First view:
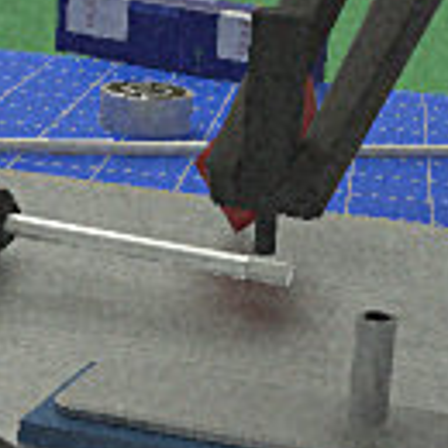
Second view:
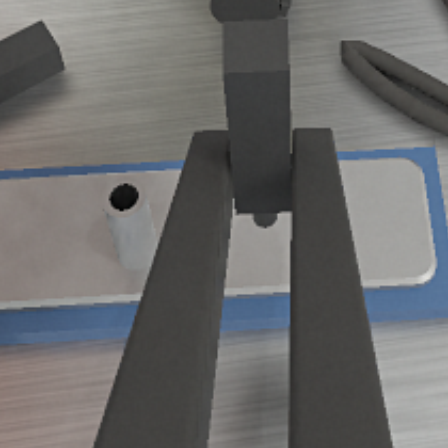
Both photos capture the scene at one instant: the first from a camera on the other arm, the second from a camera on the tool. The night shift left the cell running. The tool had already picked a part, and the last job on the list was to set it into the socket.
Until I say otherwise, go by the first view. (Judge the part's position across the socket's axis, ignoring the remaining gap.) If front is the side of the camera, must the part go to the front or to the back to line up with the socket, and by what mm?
To the front, 13.6 mm.
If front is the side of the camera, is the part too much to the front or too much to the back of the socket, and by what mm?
Too much to the back, 13.6 mm.
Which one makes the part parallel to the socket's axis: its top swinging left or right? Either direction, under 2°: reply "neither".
neither
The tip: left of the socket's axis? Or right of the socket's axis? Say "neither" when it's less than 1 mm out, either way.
Left
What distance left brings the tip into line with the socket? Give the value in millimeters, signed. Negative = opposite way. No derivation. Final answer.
-21.4
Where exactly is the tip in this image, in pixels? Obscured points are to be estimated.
(264, 252)
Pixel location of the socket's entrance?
(377, 317)
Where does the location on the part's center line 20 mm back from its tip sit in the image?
(271, 147)
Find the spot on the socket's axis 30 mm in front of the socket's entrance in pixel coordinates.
(394, 153)
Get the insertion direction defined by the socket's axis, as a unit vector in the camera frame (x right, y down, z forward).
[-0.11, 0.97, 0.21]
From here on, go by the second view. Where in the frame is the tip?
(265, 216)
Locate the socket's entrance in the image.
(124, 197)
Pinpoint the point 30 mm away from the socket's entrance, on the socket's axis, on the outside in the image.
(97, 95)
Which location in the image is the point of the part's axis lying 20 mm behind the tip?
(261, 148)
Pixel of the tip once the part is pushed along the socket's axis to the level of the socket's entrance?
(266, 235)
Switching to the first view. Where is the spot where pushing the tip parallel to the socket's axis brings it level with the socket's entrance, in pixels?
(261, 283)
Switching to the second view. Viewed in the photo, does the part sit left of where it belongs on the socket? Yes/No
No
